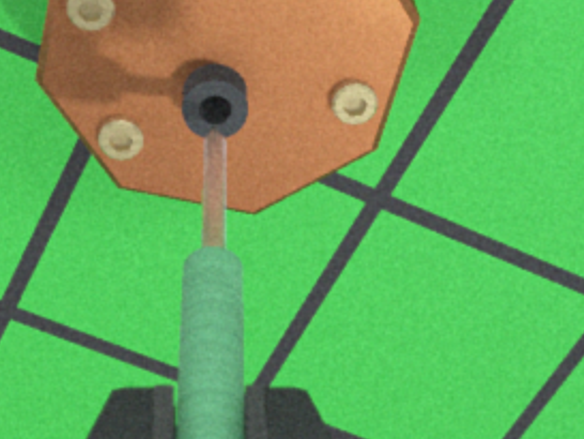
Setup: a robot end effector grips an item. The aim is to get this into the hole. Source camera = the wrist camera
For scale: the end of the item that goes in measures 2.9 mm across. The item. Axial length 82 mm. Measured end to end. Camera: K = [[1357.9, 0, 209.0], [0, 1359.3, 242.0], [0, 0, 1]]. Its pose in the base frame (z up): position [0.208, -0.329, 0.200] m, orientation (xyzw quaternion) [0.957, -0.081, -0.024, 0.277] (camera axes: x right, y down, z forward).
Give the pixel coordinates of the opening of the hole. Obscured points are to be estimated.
(215, 110)

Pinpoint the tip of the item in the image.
(215, 125)

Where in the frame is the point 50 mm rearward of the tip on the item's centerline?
(210, 387)

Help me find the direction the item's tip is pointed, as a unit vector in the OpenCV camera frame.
[0.01, -0.62, 0.78]

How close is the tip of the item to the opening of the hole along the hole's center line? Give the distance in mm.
3 mm

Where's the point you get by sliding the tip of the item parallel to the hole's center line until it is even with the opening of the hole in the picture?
(215, 114)

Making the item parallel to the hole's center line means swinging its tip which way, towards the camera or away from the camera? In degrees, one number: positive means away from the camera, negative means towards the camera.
6

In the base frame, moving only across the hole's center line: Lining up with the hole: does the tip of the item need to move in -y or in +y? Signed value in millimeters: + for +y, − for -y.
1

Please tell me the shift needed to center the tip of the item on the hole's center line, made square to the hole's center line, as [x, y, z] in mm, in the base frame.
[0.1, 0.6, 0.0]

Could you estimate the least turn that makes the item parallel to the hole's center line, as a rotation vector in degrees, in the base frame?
[-6, 2, 0]

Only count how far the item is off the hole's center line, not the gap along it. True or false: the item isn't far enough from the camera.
False

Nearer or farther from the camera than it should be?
farther

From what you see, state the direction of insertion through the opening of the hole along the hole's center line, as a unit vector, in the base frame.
[0.00, 0.00, -1.00]

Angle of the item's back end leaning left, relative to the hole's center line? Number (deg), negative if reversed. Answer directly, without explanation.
1

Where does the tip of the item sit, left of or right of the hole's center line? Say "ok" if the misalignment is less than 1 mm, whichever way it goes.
ok
